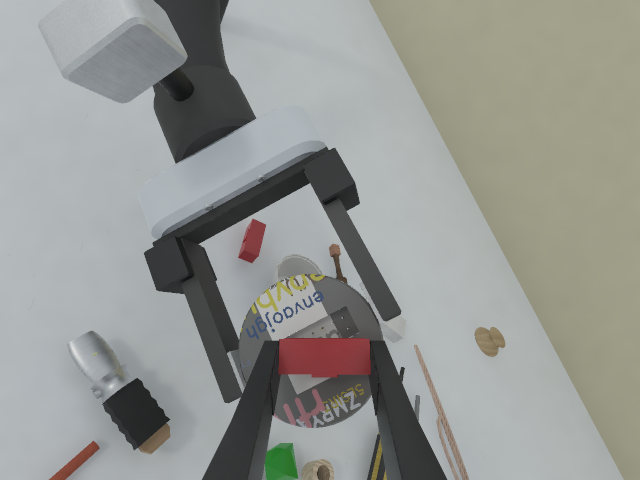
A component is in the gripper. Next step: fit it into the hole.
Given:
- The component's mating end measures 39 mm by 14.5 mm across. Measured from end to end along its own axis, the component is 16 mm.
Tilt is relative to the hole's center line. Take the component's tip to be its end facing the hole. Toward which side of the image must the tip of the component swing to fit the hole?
Right

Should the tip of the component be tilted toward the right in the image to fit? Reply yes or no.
yes

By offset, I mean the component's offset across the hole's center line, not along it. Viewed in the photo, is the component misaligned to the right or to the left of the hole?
Right

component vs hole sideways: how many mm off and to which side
3.7 mm, right

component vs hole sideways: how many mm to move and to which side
3.7 mm, left

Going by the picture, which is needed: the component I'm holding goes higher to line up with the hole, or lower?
higher

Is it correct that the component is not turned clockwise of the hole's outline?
No

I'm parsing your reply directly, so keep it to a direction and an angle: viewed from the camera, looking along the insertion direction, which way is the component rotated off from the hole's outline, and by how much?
clockwise 27°

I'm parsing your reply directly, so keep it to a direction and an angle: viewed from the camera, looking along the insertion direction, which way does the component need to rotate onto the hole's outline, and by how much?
counterclockwise 27°

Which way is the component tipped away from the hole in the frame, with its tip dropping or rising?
dropping

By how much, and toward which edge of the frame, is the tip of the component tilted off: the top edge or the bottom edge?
4° toward the bottom edge

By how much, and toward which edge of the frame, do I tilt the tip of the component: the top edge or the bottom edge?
4° toward the top edge
